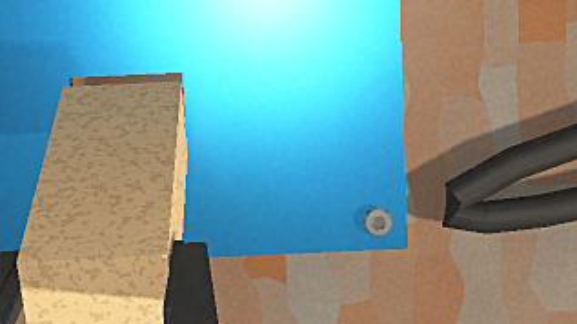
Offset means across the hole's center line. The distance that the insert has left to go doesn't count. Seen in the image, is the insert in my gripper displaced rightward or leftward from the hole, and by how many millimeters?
Rightward, 1 mm
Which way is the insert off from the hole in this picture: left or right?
right
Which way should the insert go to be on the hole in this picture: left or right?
left
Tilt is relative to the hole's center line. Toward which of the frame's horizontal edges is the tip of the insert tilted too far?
Toward the top edge
